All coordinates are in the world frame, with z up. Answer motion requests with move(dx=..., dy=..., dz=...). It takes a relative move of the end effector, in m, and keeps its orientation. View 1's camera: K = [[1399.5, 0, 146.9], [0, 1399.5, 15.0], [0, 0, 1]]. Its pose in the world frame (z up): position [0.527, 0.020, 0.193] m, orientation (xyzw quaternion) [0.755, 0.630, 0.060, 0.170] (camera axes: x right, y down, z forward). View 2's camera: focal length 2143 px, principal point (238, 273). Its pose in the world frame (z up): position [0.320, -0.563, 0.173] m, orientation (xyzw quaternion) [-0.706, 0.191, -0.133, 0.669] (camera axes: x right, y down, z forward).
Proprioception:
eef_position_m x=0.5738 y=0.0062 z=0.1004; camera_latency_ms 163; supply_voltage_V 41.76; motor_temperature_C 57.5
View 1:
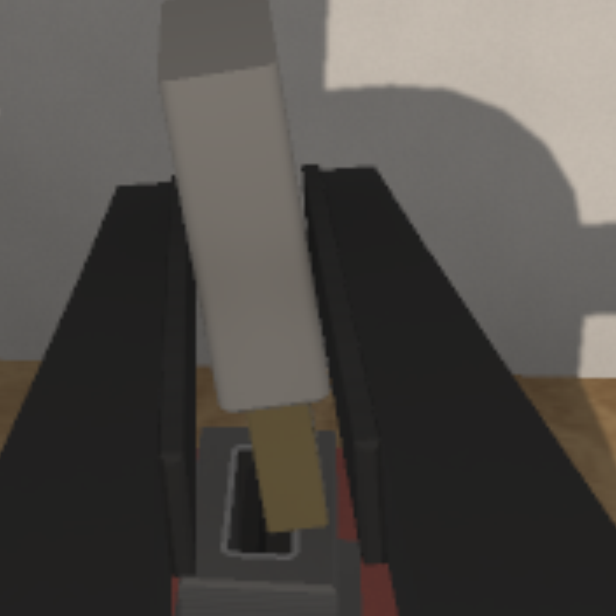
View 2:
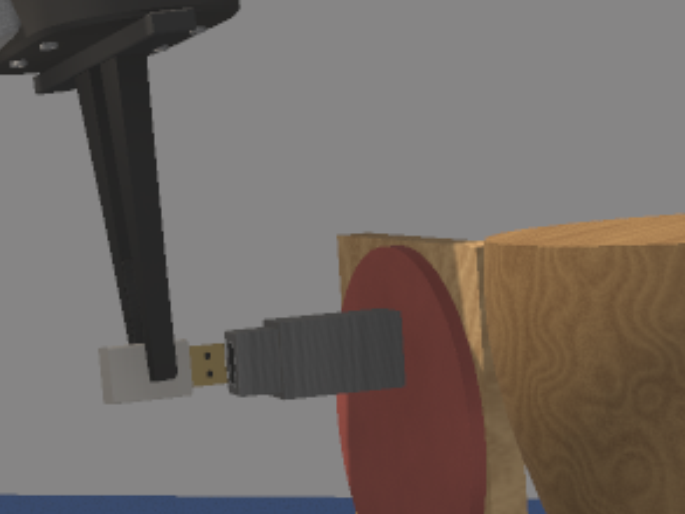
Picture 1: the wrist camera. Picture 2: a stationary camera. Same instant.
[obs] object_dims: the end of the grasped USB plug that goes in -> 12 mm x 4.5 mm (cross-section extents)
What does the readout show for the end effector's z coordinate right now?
0.1004
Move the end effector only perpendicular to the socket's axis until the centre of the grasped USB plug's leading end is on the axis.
move(dx=-0.0004, dy=-0.0023, dz=-0.0001)
